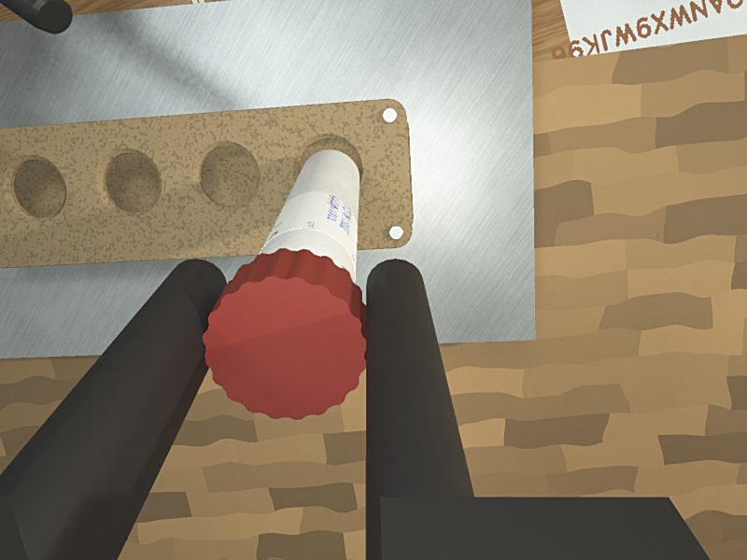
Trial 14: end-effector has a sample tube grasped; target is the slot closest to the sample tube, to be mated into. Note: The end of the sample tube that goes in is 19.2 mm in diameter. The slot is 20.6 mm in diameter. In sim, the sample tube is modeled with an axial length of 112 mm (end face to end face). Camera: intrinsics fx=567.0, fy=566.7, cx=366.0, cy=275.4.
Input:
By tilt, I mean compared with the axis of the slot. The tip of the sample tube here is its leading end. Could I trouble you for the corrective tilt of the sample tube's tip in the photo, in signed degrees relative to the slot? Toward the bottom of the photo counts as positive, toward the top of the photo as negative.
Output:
+12°
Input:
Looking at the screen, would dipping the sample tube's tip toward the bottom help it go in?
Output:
Yes
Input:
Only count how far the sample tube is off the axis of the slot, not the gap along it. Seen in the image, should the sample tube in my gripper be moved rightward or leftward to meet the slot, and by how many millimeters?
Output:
Leftward, 1.6 mm
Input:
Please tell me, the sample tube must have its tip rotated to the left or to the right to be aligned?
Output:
To the right.
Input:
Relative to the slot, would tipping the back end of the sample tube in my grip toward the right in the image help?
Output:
No
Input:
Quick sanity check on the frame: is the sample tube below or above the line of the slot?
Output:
Below
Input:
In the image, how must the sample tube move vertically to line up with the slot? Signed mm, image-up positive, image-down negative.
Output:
+2.8 mm
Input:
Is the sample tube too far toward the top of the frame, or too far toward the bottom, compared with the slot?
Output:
Too far toward the bottom
